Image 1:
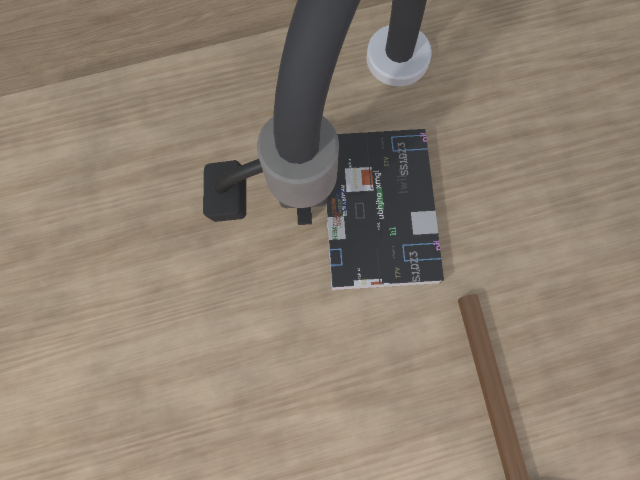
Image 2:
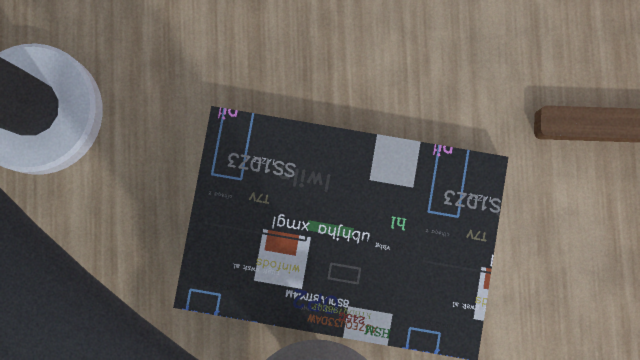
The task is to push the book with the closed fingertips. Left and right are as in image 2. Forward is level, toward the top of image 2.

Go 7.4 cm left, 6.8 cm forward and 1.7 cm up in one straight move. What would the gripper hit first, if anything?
The book
